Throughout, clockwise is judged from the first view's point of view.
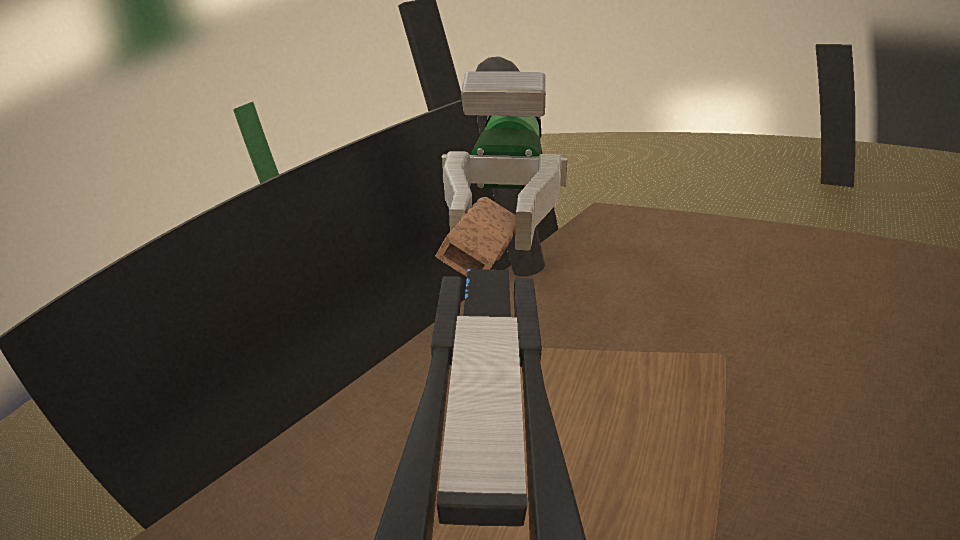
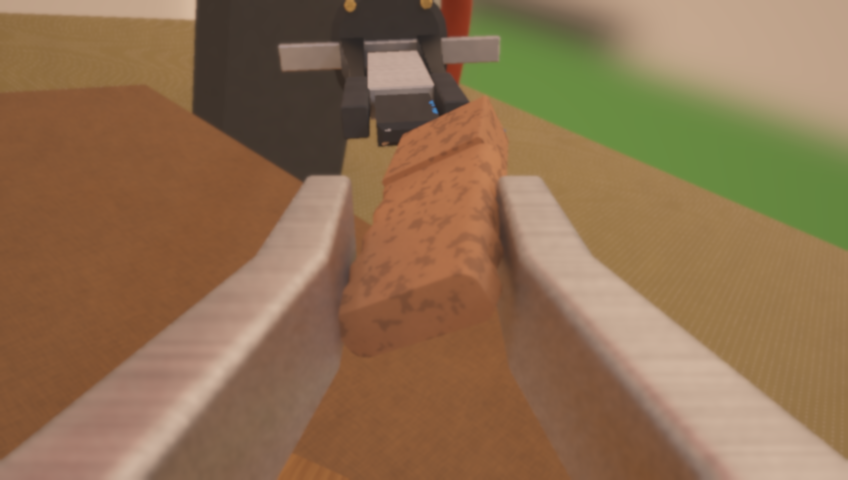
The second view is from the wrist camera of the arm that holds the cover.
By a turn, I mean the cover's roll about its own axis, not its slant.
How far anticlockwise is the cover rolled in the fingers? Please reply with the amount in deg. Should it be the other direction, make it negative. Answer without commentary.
-29
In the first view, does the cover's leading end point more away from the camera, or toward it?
Toward
